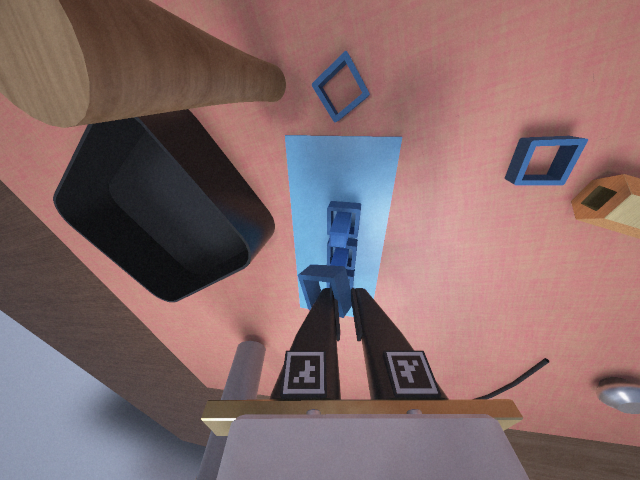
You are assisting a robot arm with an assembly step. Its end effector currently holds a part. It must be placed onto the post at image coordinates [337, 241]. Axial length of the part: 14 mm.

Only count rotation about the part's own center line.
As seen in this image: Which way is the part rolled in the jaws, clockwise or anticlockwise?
Anticlockwise
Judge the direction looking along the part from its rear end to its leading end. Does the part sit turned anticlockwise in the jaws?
Yes
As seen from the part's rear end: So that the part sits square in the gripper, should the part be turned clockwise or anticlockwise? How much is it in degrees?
Clockwise, 17 deg
